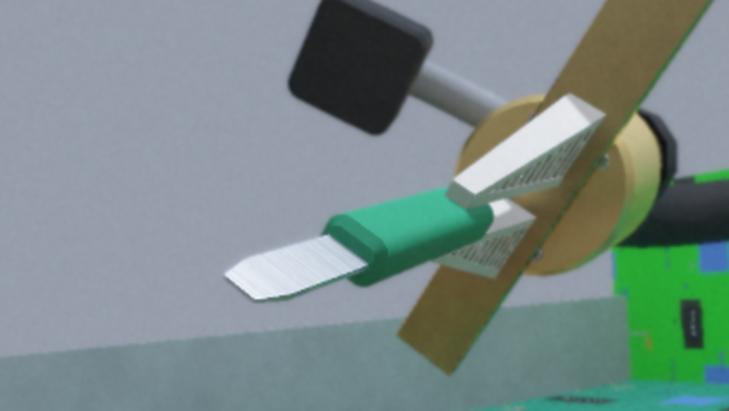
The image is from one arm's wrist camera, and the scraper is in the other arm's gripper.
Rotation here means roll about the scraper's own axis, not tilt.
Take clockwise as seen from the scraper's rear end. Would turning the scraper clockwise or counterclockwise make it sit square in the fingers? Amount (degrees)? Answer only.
0 degrees
